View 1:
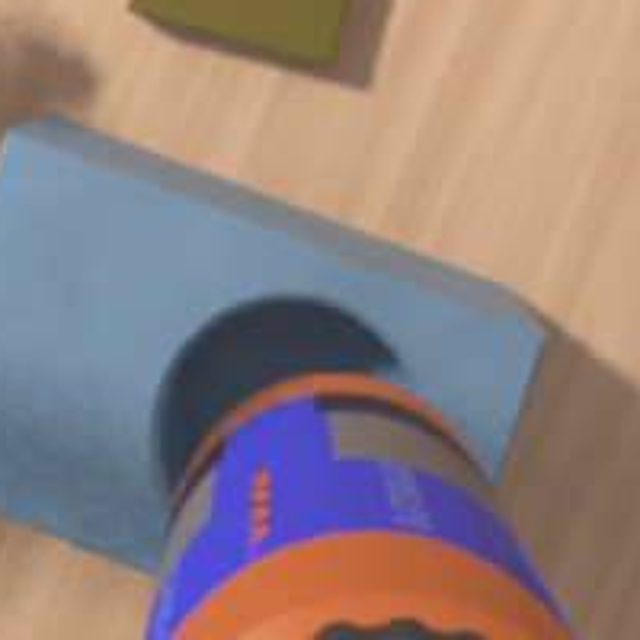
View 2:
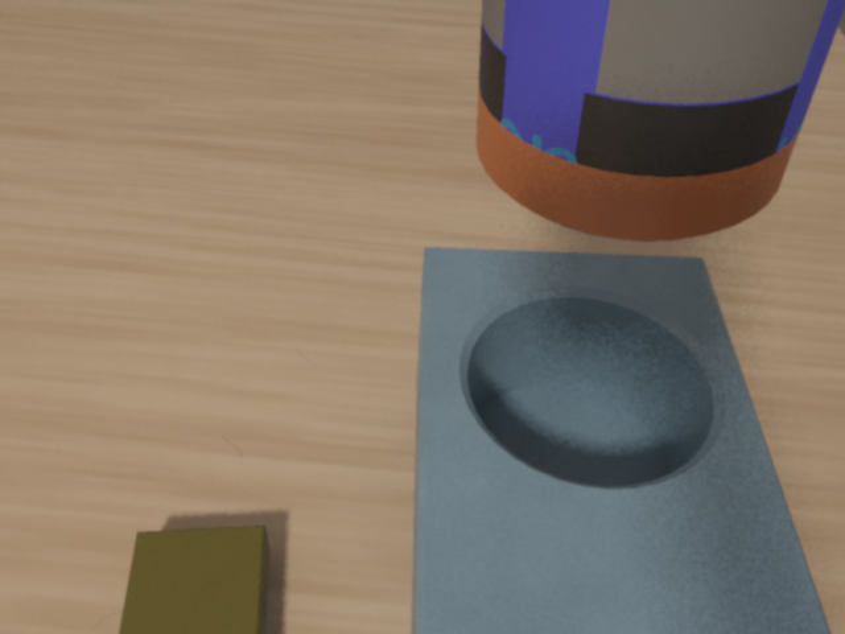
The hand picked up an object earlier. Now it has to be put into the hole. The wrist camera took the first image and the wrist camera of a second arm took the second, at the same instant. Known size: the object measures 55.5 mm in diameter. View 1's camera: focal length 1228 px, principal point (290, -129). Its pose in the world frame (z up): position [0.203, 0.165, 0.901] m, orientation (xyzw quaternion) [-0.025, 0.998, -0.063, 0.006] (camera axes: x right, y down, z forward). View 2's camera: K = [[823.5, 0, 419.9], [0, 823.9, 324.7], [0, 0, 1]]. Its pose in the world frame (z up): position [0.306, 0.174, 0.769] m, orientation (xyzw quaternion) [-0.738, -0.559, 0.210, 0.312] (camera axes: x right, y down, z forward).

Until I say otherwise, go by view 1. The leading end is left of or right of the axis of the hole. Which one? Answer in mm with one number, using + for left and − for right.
-7.6
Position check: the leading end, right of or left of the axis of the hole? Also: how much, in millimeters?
7.6 mm right
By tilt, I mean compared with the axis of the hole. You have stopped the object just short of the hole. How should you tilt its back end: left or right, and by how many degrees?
Left, 1.8°
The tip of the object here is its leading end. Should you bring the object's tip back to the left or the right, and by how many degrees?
The right, 1.8°
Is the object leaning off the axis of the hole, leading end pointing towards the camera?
No
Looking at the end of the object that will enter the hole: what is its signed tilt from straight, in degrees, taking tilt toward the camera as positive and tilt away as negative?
-2.2°
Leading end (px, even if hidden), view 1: (333, 544)
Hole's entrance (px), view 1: (290, 439)
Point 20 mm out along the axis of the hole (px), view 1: (289, 473)
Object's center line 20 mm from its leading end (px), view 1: (340, 593)
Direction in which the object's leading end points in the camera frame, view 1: [-0.02, 0.16, 0.99]
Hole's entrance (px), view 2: (590, 376)
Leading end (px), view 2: (624, 154)
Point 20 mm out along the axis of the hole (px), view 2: (608, 314)
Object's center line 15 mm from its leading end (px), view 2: (638, 80)
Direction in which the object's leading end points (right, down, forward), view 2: [0.01, 0.71, 0.71]
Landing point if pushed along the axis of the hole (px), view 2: (573, 353)
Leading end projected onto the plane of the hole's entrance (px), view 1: (326, 436)
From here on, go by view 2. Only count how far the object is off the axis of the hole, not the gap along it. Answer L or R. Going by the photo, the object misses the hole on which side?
L
